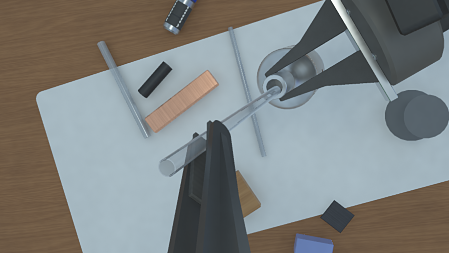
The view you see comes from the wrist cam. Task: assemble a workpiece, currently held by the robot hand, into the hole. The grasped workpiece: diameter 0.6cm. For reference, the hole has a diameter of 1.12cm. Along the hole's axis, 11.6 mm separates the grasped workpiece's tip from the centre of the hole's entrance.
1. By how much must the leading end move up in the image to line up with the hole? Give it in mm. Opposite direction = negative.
0.3
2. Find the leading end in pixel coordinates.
[276, 90]
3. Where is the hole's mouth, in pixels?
[274, 87]
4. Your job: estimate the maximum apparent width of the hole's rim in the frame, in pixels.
17 px
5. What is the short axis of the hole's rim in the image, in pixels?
16 px
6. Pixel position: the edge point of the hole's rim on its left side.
[266, 86]
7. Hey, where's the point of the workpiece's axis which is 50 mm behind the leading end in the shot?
[257, 103]
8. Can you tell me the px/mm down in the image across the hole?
1.5
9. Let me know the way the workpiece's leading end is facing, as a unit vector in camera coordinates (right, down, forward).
[0.31, -0.22, 0.92]
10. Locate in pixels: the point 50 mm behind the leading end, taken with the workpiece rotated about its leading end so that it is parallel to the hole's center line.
[257, 103]
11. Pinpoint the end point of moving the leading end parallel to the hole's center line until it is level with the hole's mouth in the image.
[279, 87]
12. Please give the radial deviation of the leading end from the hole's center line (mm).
3.7 mm
